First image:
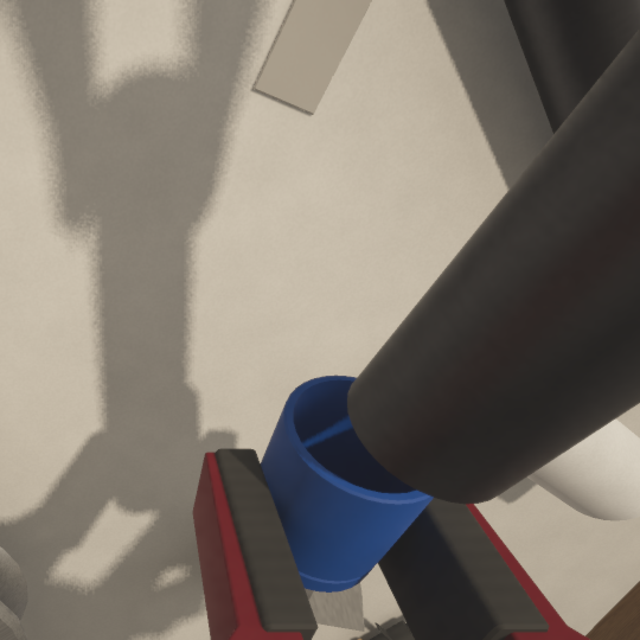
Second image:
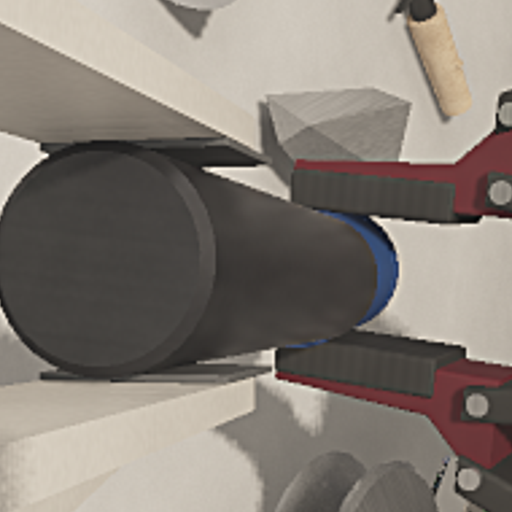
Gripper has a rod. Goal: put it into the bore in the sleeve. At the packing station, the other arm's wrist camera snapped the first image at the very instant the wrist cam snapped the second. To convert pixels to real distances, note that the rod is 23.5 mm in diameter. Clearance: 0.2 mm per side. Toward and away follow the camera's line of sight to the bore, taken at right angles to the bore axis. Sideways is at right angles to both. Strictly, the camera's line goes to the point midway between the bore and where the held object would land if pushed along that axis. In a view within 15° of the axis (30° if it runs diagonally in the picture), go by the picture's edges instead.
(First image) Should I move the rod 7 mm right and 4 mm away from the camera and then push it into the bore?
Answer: Not yet. That move goes the wrong way. Swing the rod's tail end 8° left, pivoting on its tip. Move the rod 7 mm left and 4 mm away from the camera. Then push it straight in.
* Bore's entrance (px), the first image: [364, 431]
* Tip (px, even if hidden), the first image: [421, 433]
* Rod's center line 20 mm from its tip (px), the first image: [513, 349]
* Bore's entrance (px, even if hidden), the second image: [293, 280]
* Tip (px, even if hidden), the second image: [316, 277]
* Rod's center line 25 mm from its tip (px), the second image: [288, 275]
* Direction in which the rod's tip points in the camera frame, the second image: [0.26, 0.00, 0.96]
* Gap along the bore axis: 10 mm
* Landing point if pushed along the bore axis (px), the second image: [330, 273]
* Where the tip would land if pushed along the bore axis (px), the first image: [396, 468]
